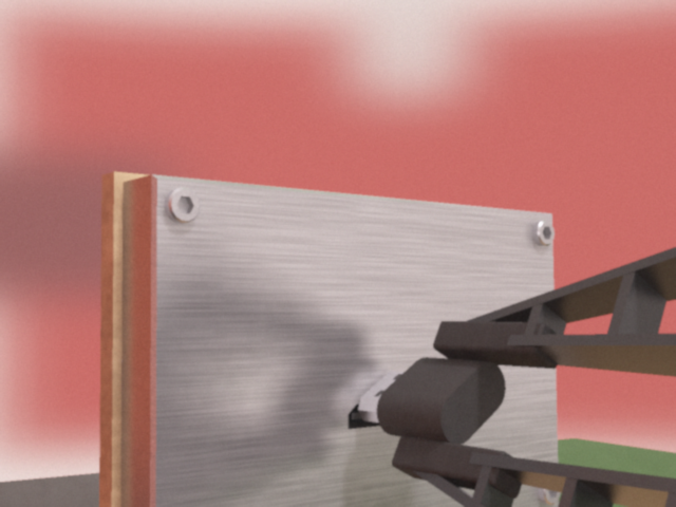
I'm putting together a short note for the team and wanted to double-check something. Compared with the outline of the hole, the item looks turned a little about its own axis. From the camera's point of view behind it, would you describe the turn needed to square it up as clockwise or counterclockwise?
Clockwise

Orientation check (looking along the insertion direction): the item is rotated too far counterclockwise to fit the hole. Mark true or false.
True

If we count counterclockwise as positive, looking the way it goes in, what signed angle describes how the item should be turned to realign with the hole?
-32°

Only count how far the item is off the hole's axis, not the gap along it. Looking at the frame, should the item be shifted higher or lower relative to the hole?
Lower
